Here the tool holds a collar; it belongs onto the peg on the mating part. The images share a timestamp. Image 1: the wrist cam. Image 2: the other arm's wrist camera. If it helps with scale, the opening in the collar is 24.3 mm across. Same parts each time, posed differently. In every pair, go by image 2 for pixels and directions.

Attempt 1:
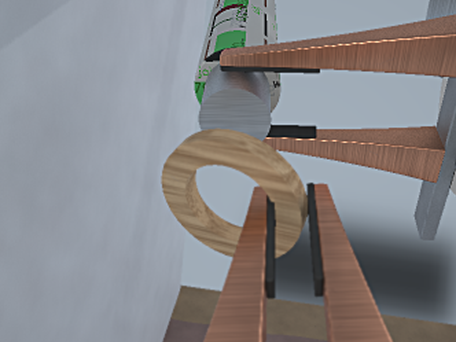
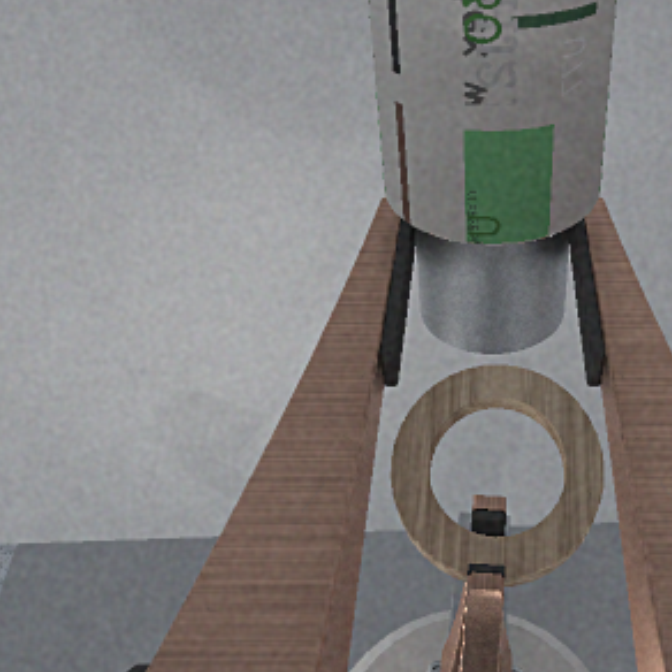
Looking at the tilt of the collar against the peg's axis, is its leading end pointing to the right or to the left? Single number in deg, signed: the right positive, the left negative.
0.5
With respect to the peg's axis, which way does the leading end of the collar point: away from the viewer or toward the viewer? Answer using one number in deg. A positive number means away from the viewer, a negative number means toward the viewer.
-21.7

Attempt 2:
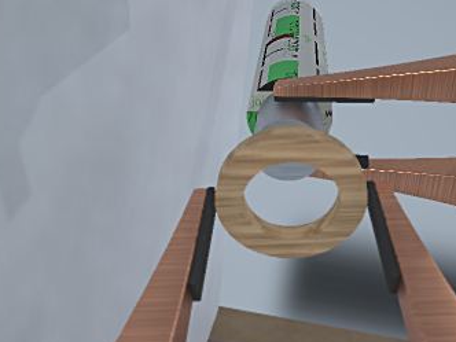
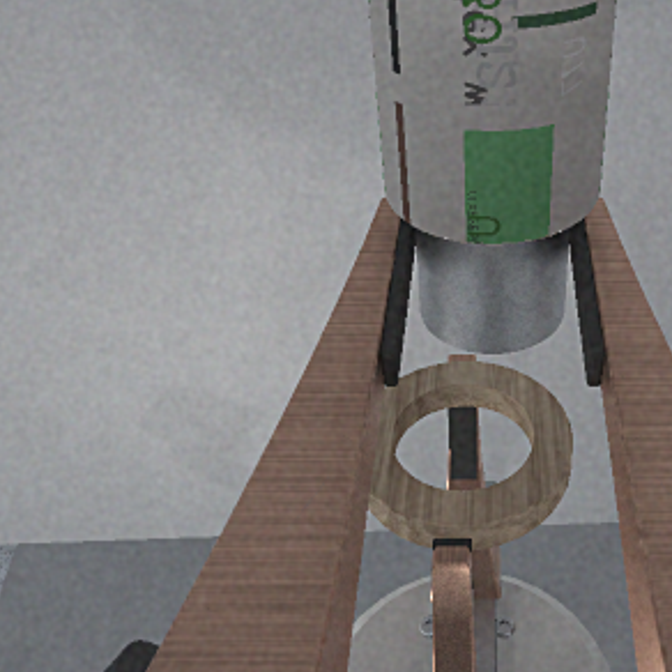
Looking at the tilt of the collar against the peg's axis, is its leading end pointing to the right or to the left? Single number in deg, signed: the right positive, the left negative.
0.2
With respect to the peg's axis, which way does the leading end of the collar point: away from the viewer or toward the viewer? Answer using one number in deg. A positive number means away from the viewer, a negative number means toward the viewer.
2.6
